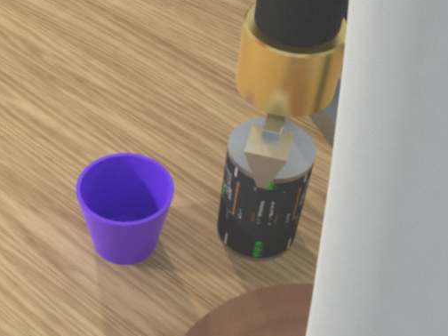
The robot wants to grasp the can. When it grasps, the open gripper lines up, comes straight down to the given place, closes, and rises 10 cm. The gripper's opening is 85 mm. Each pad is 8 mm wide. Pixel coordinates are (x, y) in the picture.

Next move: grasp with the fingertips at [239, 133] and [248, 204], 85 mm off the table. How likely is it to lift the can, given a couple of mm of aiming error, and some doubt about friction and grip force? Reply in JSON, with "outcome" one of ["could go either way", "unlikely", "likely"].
{"outcome": "could go either way"}
